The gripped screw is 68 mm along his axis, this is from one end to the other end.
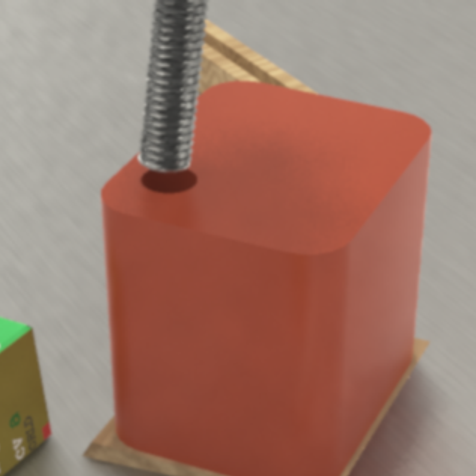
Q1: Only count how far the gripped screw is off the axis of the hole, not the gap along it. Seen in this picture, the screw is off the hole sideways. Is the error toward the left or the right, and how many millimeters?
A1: Toward the left, 1.0 mm

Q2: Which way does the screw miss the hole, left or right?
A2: left

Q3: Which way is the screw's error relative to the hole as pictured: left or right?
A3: Left

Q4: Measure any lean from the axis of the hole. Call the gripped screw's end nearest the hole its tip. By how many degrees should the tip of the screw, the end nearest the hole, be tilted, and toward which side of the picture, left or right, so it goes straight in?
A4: 7° to the right

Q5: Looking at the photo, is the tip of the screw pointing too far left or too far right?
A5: It's pointing too far left.

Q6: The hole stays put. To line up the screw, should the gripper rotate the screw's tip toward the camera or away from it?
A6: Rotate the tip 3° away from the camera.

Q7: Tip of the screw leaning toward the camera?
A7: Yes

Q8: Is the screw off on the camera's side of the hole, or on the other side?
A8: the other side
